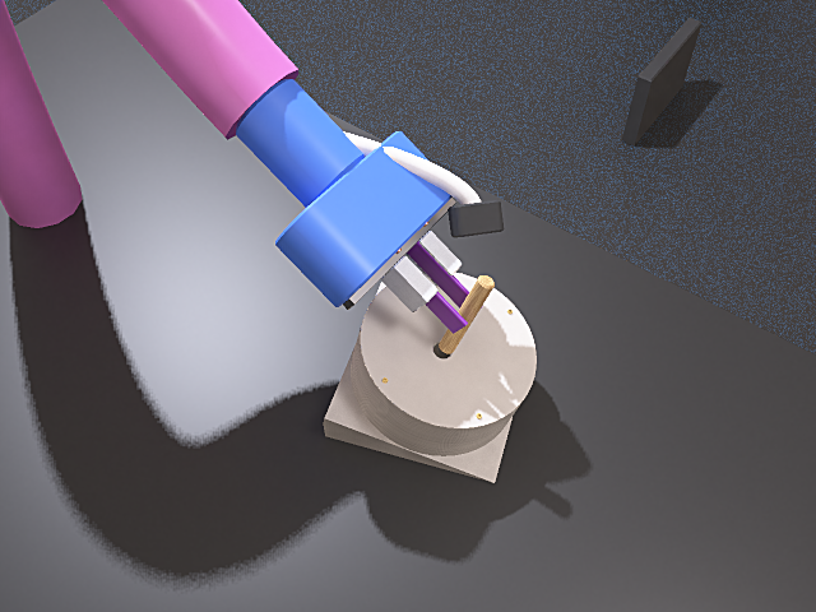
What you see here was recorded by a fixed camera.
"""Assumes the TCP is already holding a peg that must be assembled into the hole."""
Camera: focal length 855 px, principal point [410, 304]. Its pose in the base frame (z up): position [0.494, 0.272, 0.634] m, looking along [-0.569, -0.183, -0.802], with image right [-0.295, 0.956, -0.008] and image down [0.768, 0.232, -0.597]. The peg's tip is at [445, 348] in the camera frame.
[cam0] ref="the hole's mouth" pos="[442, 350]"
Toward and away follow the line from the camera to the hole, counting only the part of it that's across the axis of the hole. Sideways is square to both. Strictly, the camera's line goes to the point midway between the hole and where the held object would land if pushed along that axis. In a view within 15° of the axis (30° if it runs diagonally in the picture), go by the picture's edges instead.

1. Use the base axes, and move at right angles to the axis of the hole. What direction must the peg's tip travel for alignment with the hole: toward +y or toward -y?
-y
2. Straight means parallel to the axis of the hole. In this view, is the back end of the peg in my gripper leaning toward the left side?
No
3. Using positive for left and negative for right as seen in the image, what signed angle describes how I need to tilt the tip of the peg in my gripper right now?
-4°
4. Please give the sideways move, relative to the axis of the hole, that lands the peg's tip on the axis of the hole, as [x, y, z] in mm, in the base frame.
[-0.5, -1.6, 0.4]
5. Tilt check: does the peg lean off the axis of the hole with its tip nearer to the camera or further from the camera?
nearer
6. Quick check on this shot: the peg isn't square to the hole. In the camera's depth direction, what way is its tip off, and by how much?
Toward the camera, 13°
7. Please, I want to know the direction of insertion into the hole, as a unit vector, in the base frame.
[0.00, -0.21, -0.98]
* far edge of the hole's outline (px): [445, 343]
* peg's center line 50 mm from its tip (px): [471, 306]
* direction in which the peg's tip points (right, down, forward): [-0.35, 0.65, 0.67]
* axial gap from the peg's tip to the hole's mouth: 5 mm
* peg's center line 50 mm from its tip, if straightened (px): [462, 314]
